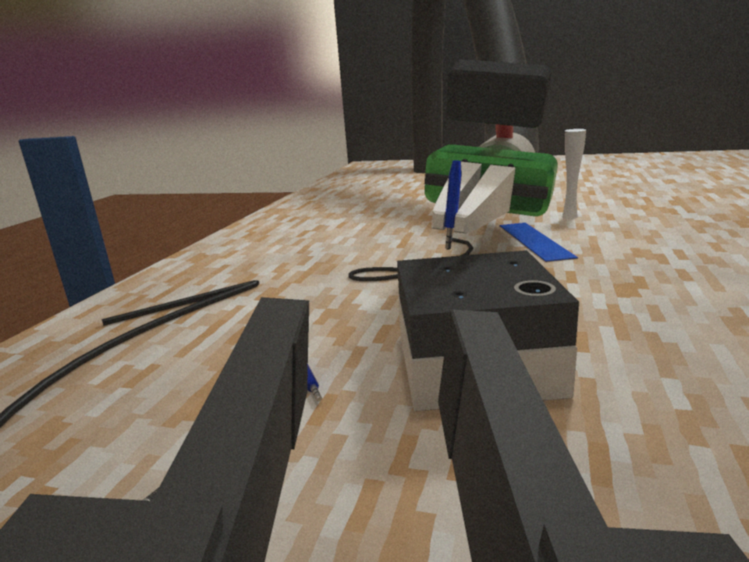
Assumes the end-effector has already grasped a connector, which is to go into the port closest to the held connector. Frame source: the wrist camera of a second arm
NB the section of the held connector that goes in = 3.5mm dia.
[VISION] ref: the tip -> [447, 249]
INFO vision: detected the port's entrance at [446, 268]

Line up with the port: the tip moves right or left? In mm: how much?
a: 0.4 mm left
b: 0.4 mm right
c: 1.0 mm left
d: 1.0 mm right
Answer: c
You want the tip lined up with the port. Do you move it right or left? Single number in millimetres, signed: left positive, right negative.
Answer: 1.0
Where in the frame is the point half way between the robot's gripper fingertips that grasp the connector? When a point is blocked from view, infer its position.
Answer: [449, 222]
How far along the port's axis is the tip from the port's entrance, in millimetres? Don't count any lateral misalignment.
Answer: 10.3 mm
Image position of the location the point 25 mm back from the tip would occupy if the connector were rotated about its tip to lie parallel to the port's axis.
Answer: [446, 207]
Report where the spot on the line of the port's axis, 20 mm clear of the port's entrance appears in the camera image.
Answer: [445, 235]
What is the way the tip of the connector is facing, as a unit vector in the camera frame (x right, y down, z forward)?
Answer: [-0.04, 0.92, 0.40]
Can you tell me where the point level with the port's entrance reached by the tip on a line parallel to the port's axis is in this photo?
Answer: [448, 265]
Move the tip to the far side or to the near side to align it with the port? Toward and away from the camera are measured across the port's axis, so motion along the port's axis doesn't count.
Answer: Near side
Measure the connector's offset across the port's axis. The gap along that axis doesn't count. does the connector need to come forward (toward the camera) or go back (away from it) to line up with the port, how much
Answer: forward, 4.8 mm
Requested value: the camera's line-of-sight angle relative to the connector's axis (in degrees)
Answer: 71
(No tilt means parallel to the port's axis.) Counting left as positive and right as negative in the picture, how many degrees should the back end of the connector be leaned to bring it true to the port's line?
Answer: 7°
